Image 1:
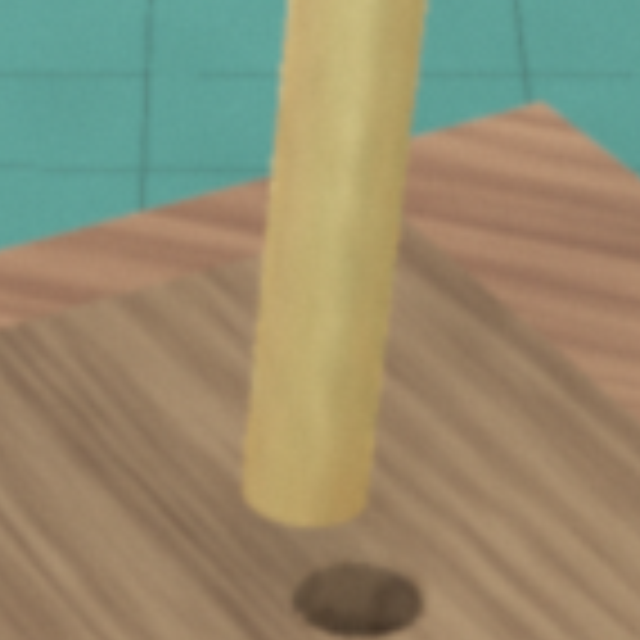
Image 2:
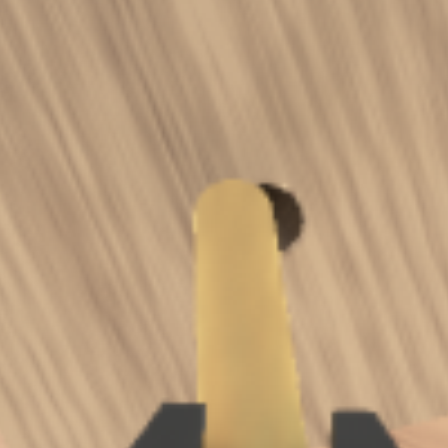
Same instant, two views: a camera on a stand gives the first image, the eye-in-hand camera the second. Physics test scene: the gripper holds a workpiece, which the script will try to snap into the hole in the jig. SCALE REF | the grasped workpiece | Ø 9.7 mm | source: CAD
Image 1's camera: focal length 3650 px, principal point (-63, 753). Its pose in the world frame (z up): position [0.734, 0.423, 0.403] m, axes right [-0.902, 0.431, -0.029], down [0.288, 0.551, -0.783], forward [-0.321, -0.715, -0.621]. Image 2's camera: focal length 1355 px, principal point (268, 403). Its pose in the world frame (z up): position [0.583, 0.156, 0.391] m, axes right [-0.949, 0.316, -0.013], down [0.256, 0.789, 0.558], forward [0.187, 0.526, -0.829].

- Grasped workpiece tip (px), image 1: (304, 493)
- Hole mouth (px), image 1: (358, 594)
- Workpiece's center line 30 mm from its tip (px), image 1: (342, 137)
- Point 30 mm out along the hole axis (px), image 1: (375, 256)
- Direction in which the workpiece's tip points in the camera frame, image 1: [-0.03, 0.81, 0.58]
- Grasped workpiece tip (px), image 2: (233, 216)
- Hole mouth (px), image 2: (264, 222)
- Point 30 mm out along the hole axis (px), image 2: (259, 346)
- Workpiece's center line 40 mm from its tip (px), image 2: (247, 385)
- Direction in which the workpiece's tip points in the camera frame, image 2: [-0.06, -0.52, 0.85]
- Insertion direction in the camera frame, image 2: [0.01, -0.56, 0.83]
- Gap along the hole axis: 7.0 mm
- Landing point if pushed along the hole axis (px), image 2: (235, 191)
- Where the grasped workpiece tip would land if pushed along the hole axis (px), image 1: (301, 567)

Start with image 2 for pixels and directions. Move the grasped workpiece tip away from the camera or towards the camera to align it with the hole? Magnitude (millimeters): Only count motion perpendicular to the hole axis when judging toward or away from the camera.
Away, 4.0 mm

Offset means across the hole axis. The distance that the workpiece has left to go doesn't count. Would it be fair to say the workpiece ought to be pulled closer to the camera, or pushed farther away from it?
pushed

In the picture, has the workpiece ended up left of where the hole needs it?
Yes

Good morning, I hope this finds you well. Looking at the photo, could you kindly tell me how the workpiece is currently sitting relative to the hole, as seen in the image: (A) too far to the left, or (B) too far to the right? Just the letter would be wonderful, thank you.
A

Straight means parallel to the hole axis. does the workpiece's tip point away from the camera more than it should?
yes

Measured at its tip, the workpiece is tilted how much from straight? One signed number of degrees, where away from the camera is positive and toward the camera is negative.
+3°

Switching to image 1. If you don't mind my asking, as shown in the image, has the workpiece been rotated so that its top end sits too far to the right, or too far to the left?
Its top end sits 3° too far to the right.

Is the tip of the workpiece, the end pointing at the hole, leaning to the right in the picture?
No
